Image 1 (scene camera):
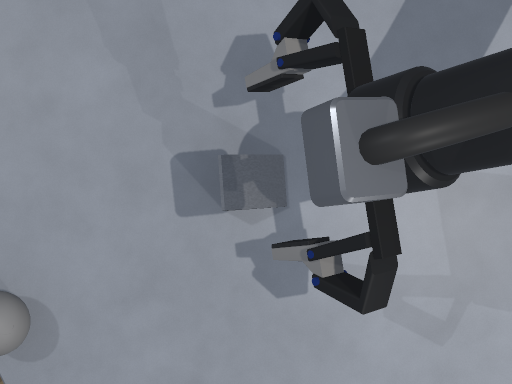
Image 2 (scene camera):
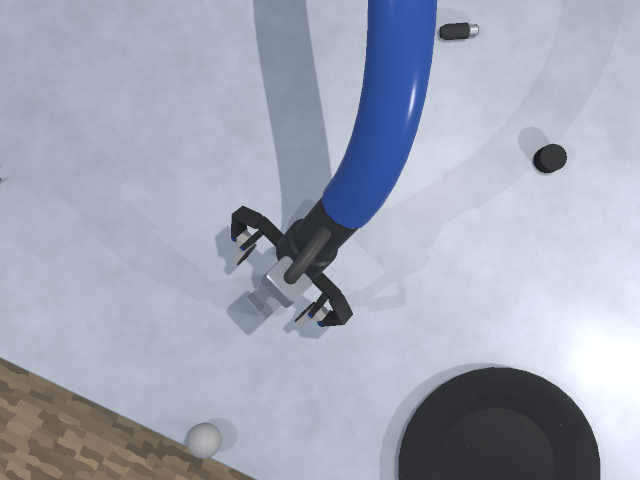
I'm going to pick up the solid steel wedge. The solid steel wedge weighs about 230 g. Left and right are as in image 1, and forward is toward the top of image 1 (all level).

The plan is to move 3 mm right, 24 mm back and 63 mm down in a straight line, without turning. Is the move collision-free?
No.
